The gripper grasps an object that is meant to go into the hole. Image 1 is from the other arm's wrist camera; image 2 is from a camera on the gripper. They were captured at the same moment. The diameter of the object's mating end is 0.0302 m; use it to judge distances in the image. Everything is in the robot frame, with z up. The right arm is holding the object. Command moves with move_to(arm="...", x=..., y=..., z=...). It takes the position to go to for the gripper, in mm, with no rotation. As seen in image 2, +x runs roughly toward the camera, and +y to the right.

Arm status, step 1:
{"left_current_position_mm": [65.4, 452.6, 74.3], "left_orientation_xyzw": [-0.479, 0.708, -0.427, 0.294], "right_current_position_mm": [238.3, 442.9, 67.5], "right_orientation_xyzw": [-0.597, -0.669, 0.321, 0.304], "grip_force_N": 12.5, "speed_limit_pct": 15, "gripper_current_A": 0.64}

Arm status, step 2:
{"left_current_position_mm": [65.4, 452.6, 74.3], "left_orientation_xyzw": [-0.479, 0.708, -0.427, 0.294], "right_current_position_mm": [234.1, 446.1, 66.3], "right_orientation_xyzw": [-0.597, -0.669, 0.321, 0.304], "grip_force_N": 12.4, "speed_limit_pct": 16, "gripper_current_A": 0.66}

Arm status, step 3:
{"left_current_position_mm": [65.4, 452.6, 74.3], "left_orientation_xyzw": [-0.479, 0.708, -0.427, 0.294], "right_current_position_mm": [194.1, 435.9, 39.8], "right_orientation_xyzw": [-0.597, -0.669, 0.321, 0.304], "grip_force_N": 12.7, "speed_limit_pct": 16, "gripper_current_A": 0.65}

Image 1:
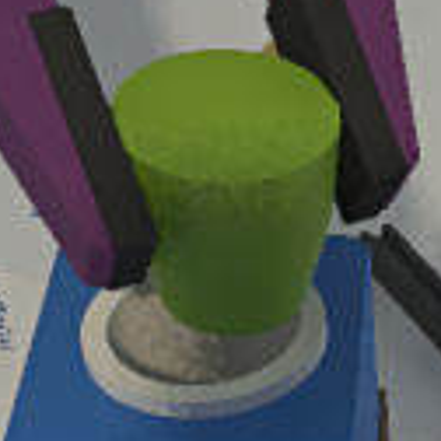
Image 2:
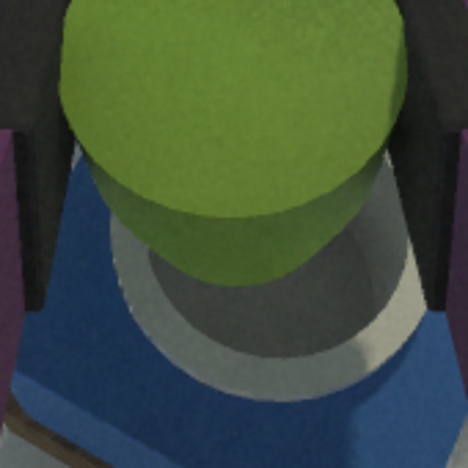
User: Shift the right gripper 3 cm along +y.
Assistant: move_to(arm="right", x=194.1, y=465.9, z=39.8)
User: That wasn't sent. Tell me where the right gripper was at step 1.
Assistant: [238.3, 442.9, 67.5]
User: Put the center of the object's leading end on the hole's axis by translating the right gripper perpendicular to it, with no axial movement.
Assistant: move_to(arm="right", x=195.7, y=440.9, z=39.8)
